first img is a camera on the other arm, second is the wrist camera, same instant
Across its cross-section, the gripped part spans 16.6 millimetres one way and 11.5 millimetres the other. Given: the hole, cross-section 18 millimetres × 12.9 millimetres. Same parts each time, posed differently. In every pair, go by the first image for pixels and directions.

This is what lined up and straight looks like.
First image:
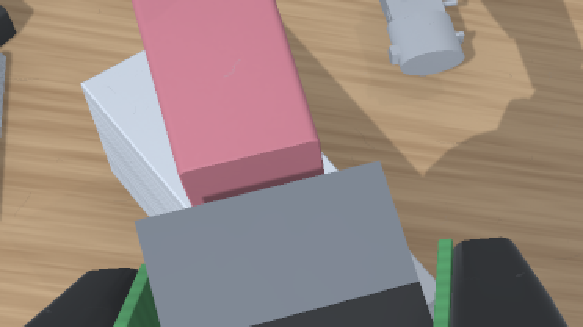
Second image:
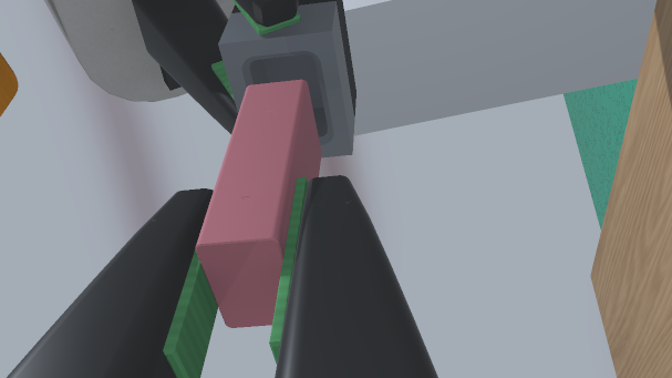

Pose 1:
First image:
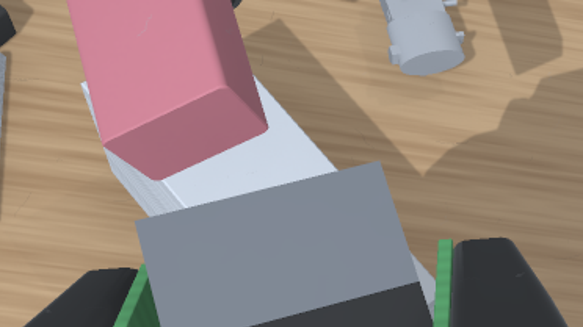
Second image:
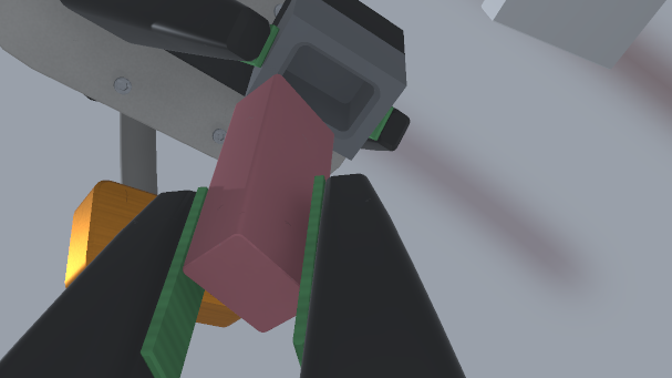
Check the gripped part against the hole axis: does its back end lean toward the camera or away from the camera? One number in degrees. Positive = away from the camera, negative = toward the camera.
0
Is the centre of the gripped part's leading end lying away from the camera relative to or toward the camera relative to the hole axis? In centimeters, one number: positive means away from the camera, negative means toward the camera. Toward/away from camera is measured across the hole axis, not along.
-0.22
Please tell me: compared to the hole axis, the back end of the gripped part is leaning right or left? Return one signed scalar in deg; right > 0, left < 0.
0
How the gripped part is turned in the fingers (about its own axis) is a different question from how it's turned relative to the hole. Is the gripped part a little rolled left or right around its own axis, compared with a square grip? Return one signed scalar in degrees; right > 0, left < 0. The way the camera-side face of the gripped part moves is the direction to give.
30
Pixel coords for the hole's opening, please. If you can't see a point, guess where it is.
[272, 235]

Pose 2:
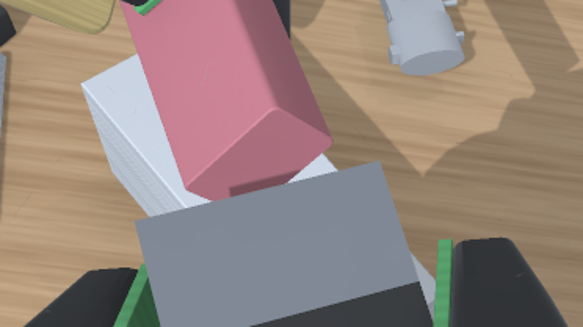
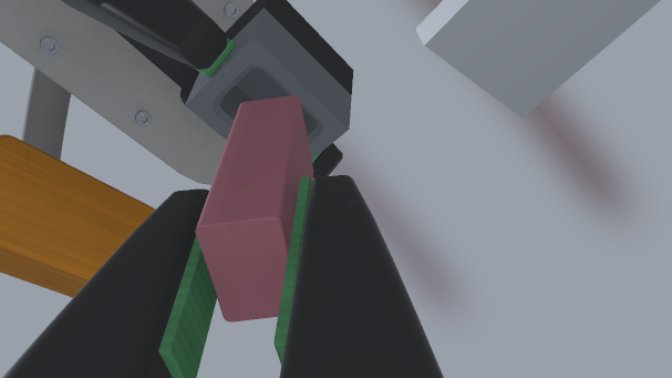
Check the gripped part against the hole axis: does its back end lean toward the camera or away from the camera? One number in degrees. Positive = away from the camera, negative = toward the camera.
7
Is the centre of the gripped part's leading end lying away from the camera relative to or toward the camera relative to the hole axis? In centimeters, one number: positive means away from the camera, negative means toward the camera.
0.39
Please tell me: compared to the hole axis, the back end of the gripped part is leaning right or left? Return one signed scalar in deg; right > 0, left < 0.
-4
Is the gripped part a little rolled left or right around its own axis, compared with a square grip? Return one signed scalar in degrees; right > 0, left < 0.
0
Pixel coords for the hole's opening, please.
[272, 235]

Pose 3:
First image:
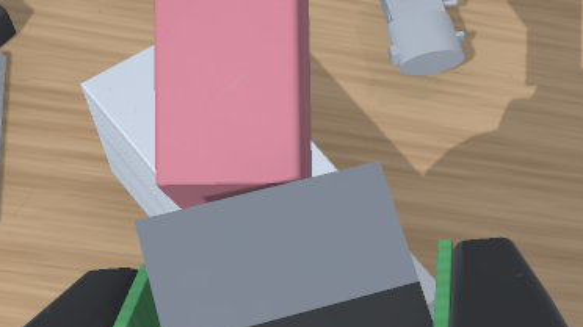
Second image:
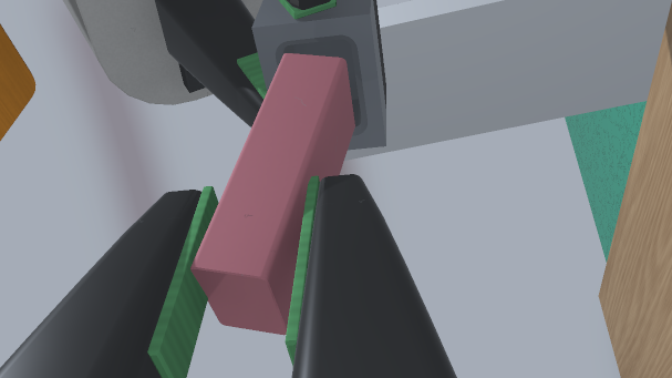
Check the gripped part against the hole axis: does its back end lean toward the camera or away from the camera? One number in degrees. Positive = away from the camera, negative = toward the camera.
-14
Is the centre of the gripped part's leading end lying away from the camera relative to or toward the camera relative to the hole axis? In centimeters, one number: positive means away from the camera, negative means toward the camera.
0.05
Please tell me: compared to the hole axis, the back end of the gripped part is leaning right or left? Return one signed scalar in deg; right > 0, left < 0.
15
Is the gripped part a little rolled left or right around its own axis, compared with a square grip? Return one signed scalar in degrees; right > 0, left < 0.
-3
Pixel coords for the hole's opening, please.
[272, 235]

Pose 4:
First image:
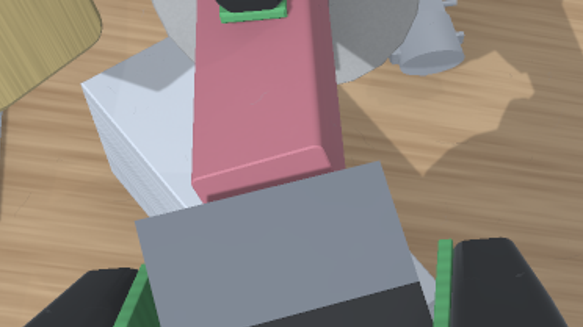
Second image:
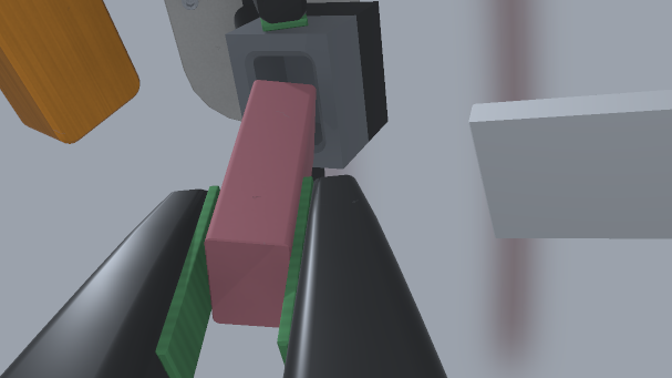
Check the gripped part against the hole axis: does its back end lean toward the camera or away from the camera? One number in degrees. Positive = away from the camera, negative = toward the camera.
19
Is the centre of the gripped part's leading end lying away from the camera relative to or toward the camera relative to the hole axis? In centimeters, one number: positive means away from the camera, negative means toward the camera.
0.28
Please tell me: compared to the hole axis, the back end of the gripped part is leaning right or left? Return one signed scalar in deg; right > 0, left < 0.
10
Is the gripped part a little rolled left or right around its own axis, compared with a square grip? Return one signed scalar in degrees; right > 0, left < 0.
-12
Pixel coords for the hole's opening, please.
[272, 235]
